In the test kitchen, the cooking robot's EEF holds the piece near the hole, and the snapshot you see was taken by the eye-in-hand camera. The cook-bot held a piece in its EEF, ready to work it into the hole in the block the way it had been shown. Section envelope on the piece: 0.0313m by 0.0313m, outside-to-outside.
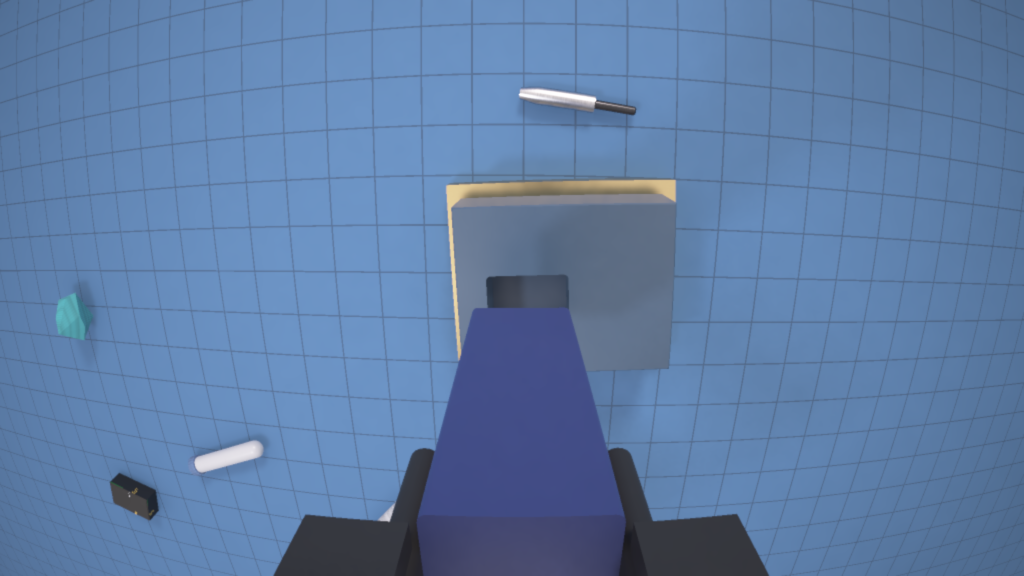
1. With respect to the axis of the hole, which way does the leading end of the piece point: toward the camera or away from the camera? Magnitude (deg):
2° away

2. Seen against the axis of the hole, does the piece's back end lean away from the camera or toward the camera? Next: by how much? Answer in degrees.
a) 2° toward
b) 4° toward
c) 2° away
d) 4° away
a

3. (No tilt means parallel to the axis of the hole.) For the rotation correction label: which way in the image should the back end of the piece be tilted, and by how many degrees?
Left, 2°

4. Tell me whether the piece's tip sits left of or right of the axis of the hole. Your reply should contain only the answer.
Left

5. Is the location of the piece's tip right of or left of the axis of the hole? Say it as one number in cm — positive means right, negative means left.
-0.15

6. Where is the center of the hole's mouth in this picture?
(528, 314)

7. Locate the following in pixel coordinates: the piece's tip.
(521, 353)

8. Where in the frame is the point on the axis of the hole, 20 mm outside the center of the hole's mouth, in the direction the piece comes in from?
(527, 333)

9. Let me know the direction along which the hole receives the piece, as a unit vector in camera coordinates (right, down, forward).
[0.05, -0.29, 0.96]

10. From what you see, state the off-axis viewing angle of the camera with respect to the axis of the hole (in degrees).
20

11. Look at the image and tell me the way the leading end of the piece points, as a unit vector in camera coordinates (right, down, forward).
[0.01, -0.26, 0.97]

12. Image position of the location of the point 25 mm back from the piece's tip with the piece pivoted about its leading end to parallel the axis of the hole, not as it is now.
(518, 388)
